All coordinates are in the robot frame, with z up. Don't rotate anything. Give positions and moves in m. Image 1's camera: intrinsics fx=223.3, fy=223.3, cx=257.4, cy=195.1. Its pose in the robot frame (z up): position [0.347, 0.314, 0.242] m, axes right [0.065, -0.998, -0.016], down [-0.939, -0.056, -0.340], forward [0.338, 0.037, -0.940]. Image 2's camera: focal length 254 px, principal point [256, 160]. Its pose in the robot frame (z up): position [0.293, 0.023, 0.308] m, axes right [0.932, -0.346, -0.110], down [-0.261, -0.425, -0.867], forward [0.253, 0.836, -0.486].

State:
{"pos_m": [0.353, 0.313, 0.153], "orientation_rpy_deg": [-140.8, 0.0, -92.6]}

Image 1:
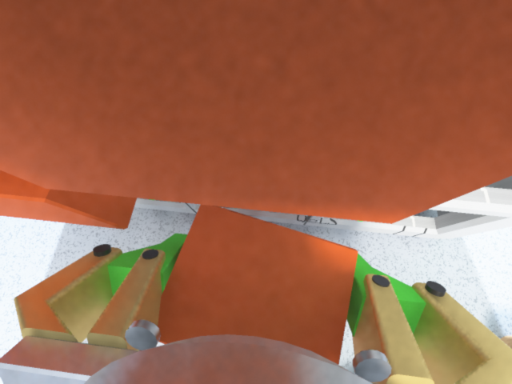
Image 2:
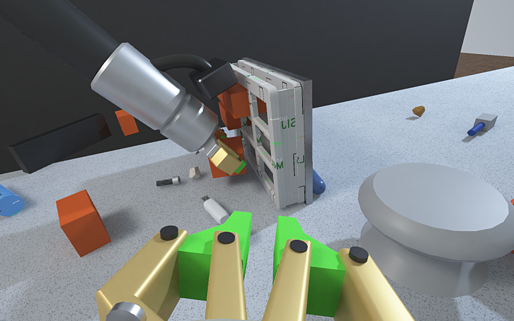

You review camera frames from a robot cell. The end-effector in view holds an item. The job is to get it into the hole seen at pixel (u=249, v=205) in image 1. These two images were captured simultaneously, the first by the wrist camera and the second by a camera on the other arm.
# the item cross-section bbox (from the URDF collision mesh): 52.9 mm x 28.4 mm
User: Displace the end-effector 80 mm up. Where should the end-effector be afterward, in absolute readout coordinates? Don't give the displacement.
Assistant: [0.353, 0.313, 0.233]
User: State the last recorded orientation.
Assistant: [-140.8, 0.0, -92.6]
